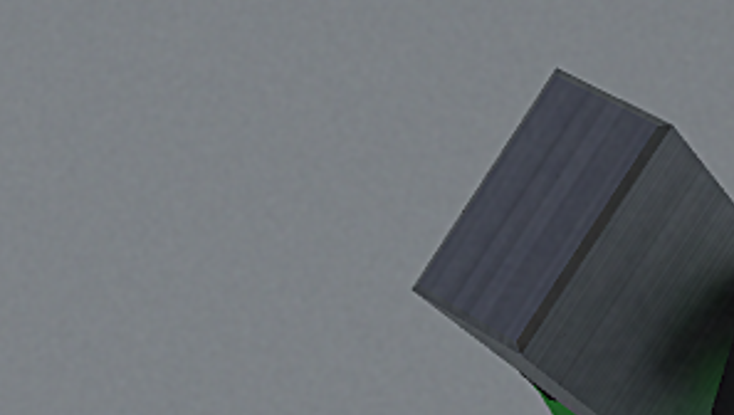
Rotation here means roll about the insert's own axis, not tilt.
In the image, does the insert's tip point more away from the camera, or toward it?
toward
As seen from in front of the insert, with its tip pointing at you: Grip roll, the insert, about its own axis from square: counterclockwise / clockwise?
clockwise
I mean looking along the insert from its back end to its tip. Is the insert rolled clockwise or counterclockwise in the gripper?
counterclockwise
